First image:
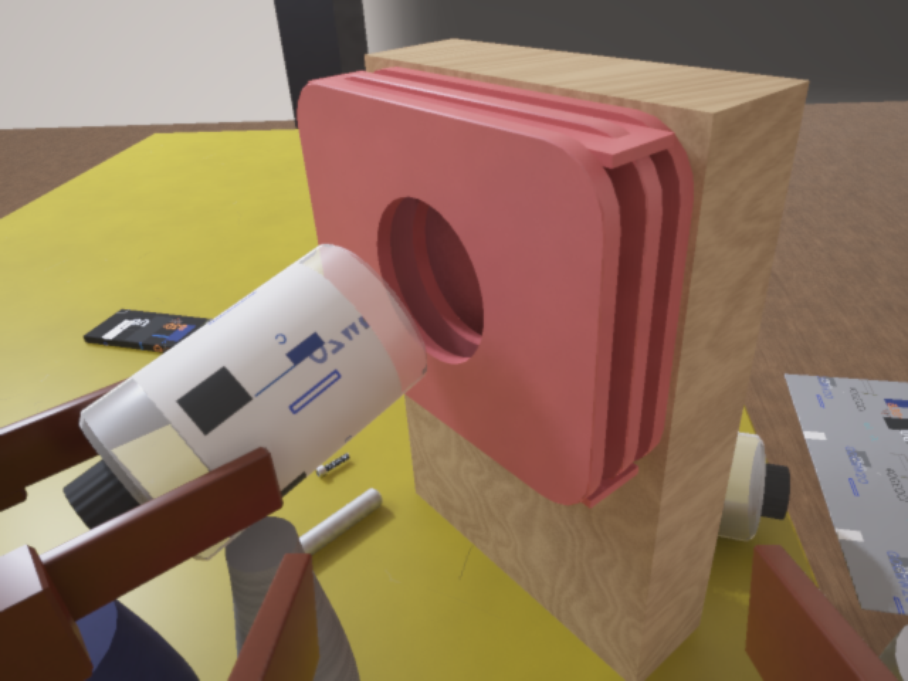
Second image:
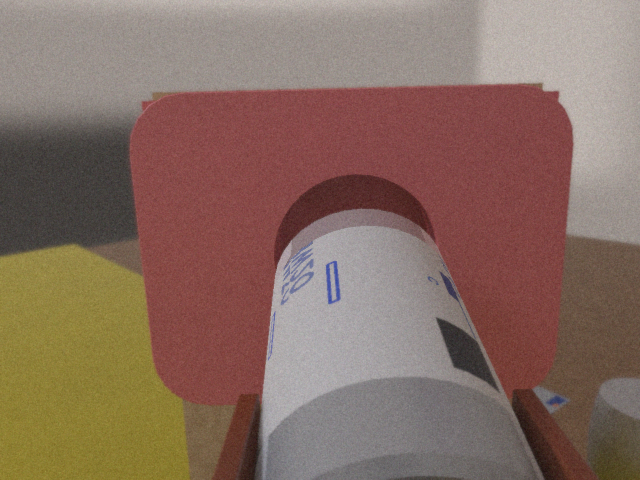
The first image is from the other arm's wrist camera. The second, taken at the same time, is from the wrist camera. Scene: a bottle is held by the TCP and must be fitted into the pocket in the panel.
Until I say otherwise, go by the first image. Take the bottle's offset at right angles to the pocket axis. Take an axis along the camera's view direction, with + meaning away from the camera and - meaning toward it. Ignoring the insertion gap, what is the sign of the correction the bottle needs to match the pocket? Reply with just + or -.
-

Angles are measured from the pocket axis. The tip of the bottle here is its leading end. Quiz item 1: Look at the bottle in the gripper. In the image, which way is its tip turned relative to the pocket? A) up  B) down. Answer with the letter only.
A

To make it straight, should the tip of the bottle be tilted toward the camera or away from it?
The tip should be tilted 7° away from the camera.

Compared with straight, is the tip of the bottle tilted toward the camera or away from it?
The tip is tilted 7° toward the camera.

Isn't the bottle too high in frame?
No

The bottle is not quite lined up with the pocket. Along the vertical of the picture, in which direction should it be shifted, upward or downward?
Upward
